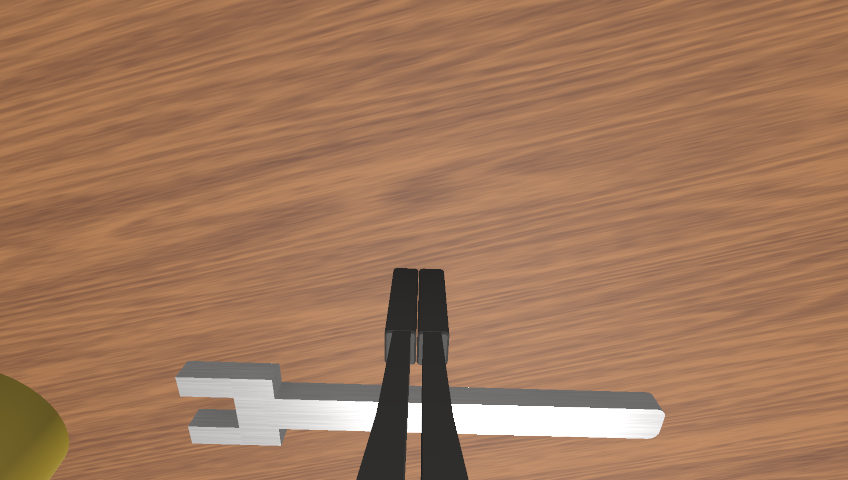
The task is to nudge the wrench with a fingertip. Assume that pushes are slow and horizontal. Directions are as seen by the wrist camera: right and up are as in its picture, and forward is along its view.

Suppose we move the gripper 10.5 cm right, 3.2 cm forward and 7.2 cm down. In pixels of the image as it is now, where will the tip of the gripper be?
(689, 460)

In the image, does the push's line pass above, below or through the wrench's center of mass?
Above it

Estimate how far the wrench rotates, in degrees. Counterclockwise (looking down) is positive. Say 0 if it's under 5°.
-11
